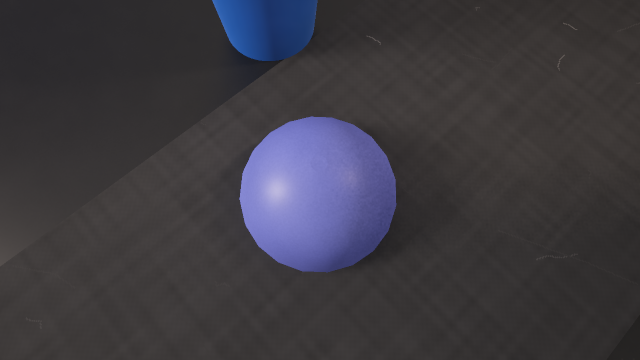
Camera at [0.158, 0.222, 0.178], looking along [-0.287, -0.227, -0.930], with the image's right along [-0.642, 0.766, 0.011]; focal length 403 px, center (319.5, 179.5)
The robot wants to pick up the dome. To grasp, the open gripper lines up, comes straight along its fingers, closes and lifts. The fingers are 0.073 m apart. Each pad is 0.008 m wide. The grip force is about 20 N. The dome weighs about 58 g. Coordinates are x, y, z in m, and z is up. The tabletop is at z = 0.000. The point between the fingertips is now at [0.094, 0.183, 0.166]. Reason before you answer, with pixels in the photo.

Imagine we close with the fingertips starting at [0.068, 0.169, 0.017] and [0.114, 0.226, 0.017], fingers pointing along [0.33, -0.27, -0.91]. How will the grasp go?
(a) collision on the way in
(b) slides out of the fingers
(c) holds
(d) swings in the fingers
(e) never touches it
Open fingertips: [352, 101] and [393, 256]
Their height above the table: 0.017 m
Way in: clear.
The fingers overlap it by 0.009 m from their tips.
They meet a corner or a slope.
That's too steep for friction to hold.
Answer: b
